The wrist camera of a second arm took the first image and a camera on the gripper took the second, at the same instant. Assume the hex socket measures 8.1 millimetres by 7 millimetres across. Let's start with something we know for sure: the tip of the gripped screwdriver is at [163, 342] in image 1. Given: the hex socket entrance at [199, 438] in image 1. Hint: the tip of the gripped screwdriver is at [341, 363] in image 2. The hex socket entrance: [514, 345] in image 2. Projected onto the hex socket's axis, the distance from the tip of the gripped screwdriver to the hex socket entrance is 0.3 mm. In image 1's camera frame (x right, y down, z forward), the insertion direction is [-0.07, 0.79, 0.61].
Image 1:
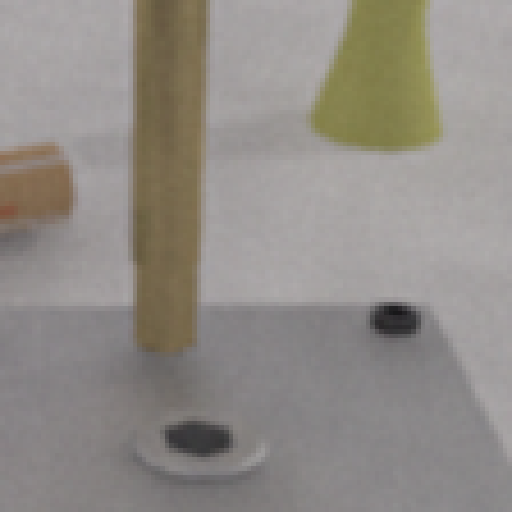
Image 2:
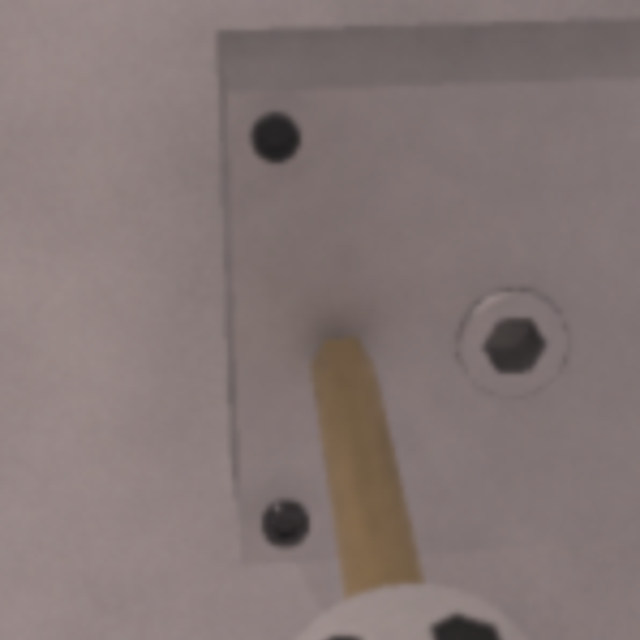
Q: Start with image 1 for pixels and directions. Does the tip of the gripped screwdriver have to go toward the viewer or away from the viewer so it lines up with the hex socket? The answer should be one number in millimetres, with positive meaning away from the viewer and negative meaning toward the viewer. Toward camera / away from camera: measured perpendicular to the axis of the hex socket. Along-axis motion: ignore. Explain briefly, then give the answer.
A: Image 1: tip at [163, 342], hex socket at [199, 438]
Image 2: tip at [341, 363], hex socket at [514, 345]
Let g be the gap along the axis, d the offset away from image 1's camera, and s the offset to the right in image 1
s ≈ -4.3 mm
In image 1 it looks 10.2 mm out along the axis: 0.87 g + 0.49 d + 0.01 s = 10.2
In image 2 it looks -19.5 mm across the axis (right is positive): -0.82 d + 0.57 s = -19.5
Solving: g = 0.1 mm, d = 20.8 mm
So: -20.8

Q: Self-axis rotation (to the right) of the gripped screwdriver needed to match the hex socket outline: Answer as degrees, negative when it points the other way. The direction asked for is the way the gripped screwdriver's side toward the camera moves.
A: 0

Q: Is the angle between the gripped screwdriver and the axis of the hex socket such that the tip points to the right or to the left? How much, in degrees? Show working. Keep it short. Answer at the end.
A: Tip at [163, 342]
30 mm back along its center line: [170, 70]
If it were straight, that would be at [177, 72]
The difference has a component of 7.9 px to the left
At about 9.88 px/mm, that's 7.9 / 9.88 = 0.8 mm
Its back end leans asin(0.8 / 30) = 2° that way, so its tip points to the right
So: Right, 2 degrees

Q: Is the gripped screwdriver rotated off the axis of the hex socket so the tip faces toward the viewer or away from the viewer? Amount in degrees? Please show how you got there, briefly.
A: Tip at [163, 342]
30 mm back along its center line: [170, 70]
If it were straight, that would be at [177, 72]
The difference has a component of 1.7 px away from the viewer
At about 3.41 px/mm, that's 1.7 / 3.41 = 0.5 mm
Its back end leans asin(0.5 / 30) = 1° that way, so its tip points toward the viewer
So: Toward, 1 degree
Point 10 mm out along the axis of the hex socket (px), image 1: [204, 349]
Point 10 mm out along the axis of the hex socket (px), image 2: [529, 374]
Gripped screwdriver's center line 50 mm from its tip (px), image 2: [376, 549]
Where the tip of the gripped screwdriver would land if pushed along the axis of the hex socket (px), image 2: [341, 362]
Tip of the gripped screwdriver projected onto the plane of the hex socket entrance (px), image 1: [163, 344]
